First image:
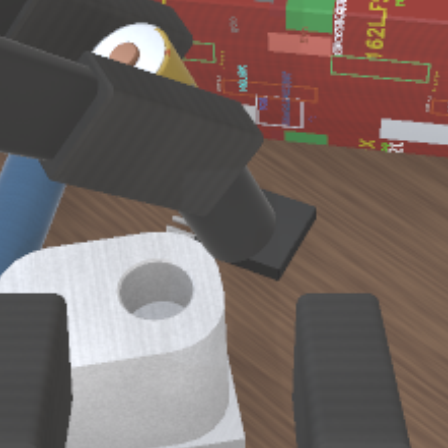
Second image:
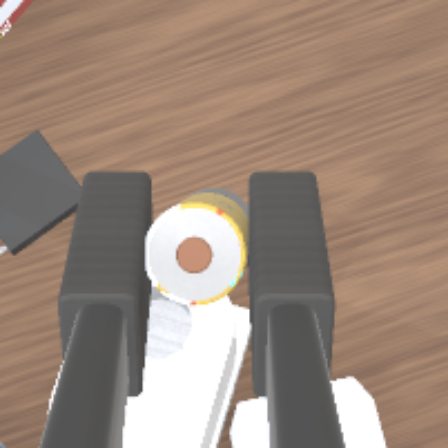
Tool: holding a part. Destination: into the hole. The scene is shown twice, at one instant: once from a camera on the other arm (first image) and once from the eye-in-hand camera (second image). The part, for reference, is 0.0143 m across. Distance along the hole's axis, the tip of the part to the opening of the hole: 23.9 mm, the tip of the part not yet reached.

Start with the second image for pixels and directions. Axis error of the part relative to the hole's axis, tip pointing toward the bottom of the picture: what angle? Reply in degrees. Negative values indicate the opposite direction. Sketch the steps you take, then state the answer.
Tip at (214, 226)
50 mm back along its center line: (194, 254)
If it were straight, that would be at (203, 126)
The difference has a component of 120.5 px toward the bottom of the picture
At about 6.89 px/mm, that's 120.5 / 6.89 = 17.5 mm
Its top leans asin(17.5 / 50) = 20° that way, so its tip points toward the top of the picture
Final answer: -20
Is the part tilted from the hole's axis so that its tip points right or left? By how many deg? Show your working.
Tip at (214, 226)
50 mm back along its center line: (194, 254)
If it were straight, that would be at (203, 126)
The difference has a component of 9.7 px left
At about 7.2 px/mm, that's 9.7 / 7.2 = 1.3 mm
Its top leans asin(1.3 / 50) = 1° that way, so its tip points right
Final answer: right, 1°
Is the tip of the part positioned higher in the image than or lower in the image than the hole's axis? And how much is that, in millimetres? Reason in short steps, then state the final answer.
Tip at (214, 226), hole at (154, 321)
Gap along the axis ≈ 23.9 mm
Pushed straight in, it lands at (218, 258)
Its miss has a component of 62.0 px toward the top of the picture
Scale that way ≈ 4.82 px/mm
Offset = 62.0 / 4.82 = 12.9 mm
Final answer: higher, 12.9 mm
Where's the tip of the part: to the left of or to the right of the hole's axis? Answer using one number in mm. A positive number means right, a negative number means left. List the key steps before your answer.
Tip at (214, 226), hole at (154, 321)
Gap along the axis ≈ 23.9 mm
Pushed straight in, it lands at (218, 258)
Its miss has a component of 63.4 px right
Scale that way ≈ 4.9 px/mm
Offset = 63.4 / 4.9 = 12.9 mm
Final answer: 12.9
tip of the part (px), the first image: (239, 229)
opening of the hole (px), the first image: (156, 288)
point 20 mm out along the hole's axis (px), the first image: (148, 222)
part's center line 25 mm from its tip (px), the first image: (188, 152)
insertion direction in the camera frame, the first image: [0.04, 0.59, 0.81]
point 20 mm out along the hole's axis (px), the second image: (145, 300)
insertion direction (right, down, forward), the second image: [0.03, 0.28, 0.96]
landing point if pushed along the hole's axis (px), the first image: (242, 310)
